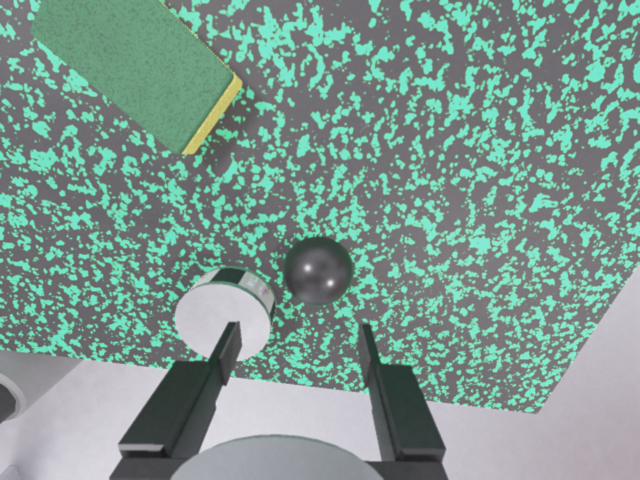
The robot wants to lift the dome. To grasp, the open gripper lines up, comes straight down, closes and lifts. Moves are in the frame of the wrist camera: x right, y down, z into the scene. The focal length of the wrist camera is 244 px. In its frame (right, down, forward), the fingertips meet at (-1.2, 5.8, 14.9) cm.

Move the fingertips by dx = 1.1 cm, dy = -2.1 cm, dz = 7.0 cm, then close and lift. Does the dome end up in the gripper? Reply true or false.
false

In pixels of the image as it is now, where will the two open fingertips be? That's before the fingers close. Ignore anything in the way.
(278, 280) and (357, 281)

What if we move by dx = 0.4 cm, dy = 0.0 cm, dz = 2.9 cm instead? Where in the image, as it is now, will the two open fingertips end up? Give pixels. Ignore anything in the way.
(259, 318) and (356, 320)

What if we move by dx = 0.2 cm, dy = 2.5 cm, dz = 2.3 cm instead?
(254, 356) and (355, 357)

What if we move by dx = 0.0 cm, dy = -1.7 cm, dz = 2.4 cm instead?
(252, 295) and (352, 297)

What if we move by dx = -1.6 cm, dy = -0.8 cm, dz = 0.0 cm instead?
(214, 320) and (330, 322)
